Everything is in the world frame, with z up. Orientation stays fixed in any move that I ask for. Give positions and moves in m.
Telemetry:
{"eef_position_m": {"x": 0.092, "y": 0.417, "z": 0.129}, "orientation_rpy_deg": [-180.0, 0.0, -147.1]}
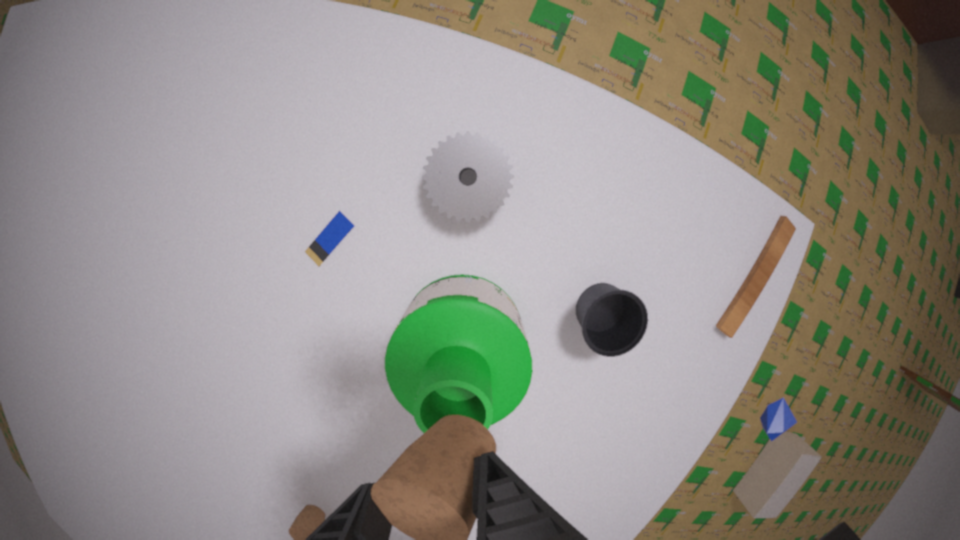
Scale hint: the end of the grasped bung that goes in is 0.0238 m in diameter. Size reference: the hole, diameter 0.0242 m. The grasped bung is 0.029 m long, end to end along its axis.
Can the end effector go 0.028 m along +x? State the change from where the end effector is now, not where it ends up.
{"x": 0.028, "y": 0.000, "z": 0.000}
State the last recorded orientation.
[-180.0, 0.0, -147.1]
